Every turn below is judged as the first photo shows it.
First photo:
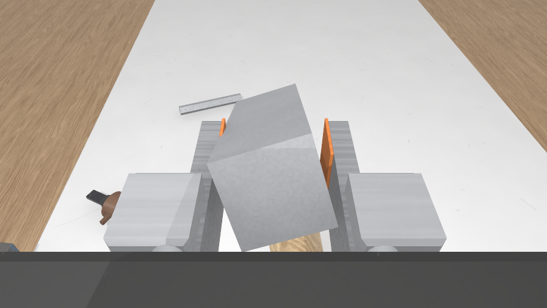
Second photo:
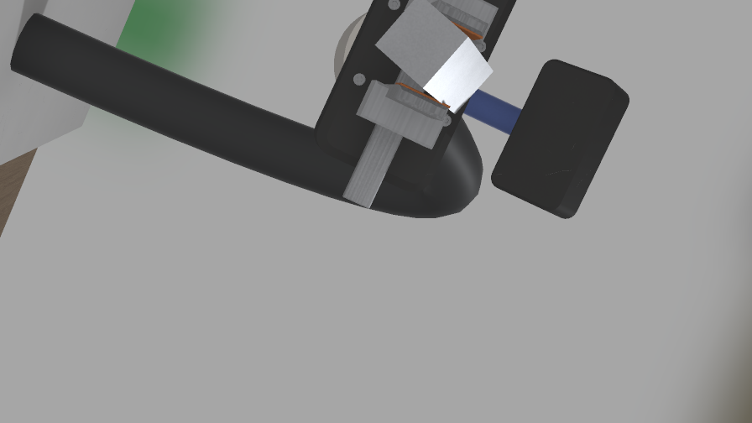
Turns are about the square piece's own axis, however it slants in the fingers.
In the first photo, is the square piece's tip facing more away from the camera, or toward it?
away
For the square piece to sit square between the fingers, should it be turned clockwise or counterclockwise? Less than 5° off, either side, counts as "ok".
clockwise
